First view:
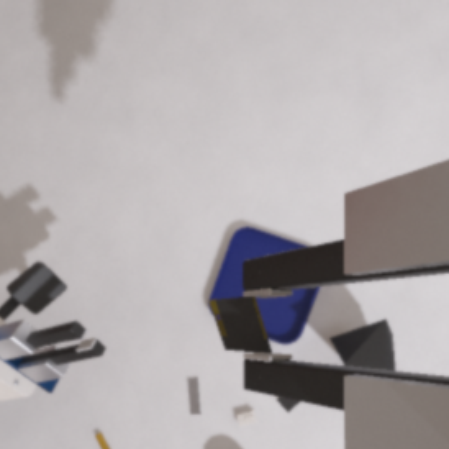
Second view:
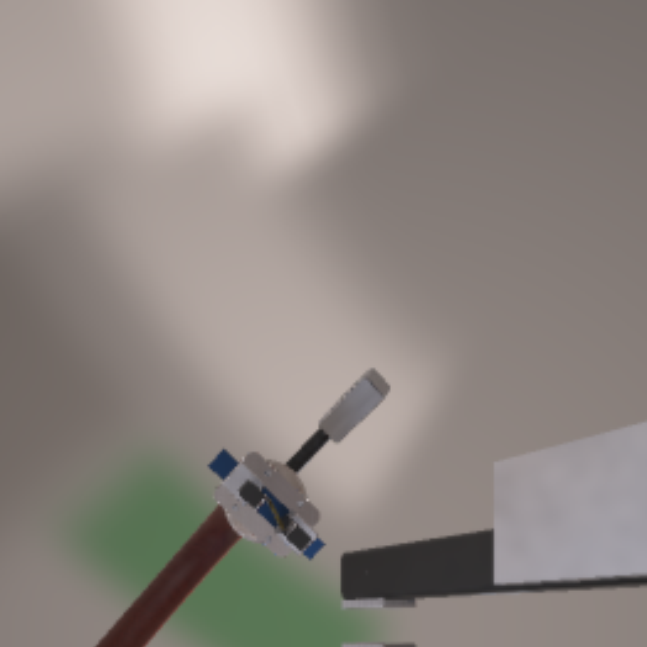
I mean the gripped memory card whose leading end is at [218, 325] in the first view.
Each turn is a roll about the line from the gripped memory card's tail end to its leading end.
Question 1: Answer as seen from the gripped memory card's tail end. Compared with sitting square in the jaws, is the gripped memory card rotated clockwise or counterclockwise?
Counterclockwise
